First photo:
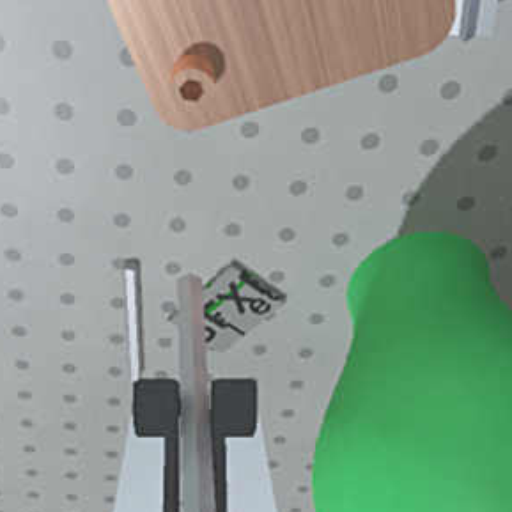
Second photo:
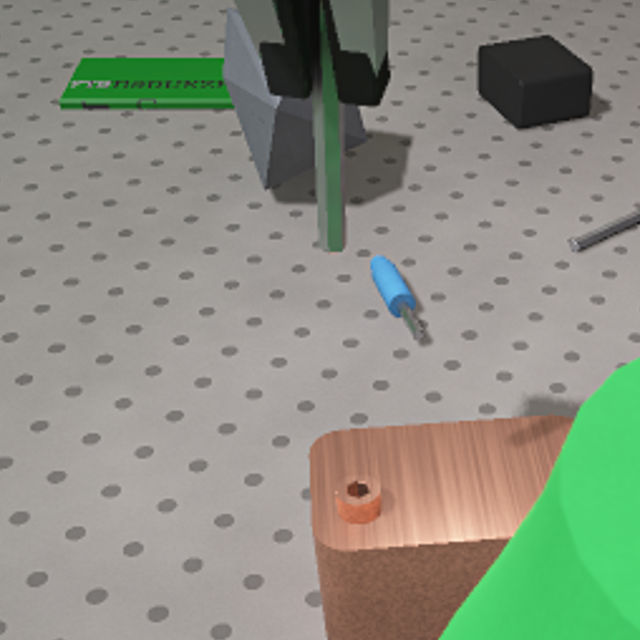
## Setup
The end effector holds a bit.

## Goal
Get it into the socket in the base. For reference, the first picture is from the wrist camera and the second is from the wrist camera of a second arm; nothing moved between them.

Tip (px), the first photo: [189, 283]
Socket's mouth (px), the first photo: [191, 90]
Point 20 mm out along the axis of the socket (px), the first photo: [191, 144]
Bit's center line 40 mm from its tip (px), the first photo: [196, 462]
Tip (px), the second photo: [332, 247]
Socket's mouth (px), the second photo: [358, 489]
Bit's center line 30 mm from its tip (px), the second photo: [327, 66]
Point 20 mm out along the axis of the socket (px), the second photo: [351, 416]
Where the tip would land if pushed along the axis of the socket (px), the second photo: [354, 494]
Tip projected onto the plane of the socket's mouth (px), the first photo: [190, 98]
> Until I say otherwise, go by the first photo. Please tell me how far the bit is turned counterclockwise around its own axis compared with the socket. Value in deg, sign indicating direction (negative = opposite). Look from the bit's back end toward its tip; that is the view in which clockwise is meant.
-19.9
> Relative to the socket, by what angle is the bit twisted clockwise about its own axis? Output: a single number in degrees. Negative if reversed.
19.9
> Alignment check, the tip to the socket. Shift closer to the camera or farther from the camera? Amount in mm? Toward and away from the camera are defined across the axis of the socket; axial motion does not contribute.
Closer, 1.8 mm
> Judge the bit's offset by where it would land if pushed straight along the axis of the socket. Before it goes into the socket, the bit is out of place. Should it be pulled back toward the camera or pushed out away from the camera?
Pulled back
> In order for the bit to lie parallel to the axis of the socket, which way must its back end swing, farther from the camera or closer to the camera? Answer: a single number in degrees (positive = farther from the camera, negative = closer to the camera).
4.0
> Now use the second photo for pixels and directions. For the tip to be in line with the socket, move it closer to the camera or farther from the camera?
Farther
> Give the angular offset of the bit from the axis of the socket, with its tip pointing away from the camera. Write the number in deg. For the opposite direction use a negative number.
-3.1
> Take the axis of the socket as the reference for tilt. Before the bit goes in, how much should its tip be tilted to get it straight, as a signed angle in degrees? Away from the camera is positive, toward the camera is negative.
+3.1°
